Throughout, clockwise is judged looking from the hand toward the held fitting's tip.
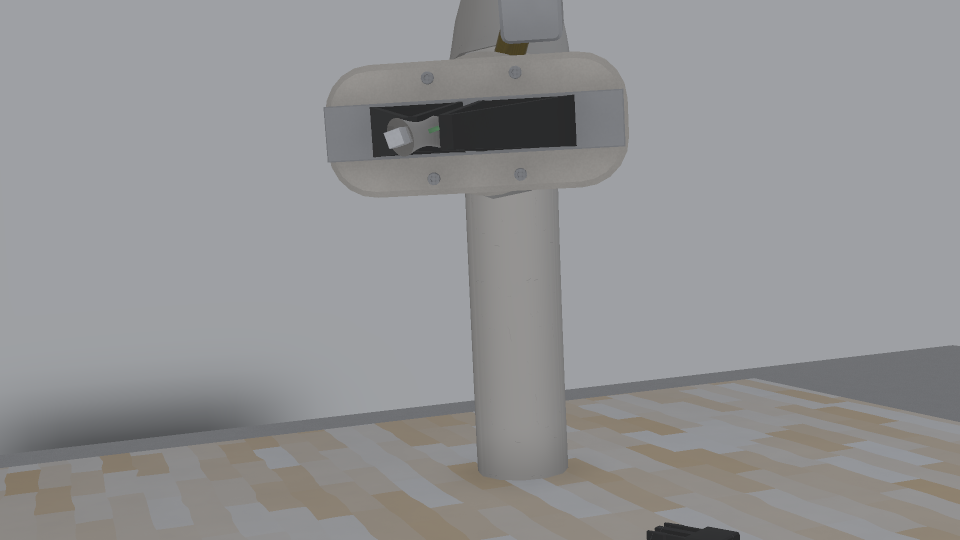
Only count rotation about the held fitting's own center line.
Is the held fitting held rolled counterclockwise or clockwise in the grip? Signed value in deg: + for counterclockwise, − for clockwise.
-16.8
